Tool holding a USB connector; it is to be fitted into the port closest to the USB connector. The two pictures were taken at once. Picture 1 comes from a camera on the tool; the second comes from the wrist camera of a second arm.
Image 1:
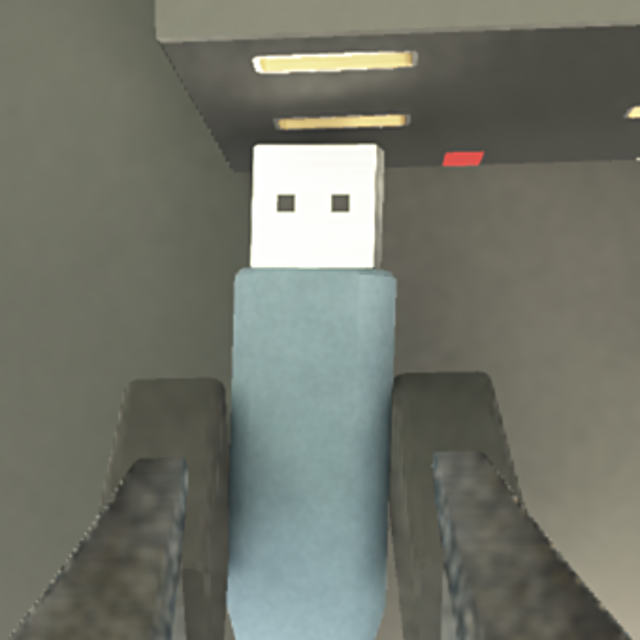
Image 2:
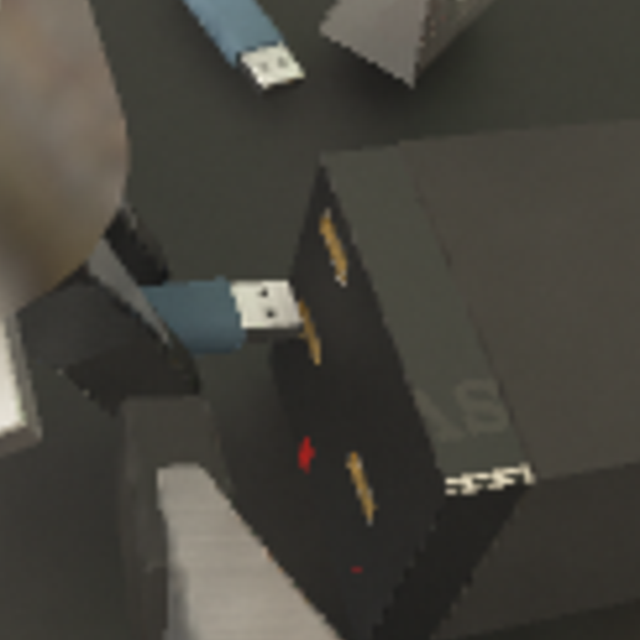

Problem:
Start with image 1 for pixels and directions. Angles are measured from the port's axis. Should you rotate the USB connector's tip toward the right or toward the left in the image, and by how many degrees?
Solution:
Toward the left, 3°

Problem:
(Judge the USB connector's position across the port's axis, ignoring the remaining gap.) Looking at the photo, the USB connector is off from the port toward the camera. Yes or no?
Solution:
Yes

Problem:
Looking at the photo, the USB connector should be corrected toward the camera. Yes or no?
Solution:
No

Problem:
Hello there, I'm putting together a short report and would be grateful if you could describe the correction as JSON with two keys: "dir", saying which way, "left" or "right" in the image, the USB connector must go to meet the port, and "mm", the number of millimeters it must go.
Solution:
{"dir": "right", "mm": 2}

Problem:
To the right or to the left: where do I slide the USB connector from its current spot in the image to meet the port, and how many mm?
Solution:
To the right, 2 mm

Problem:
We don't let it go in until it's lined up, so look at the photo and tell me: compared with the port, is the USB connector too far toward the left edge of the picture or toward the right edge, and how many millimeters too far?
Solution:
Toward the left edge, 2 mm
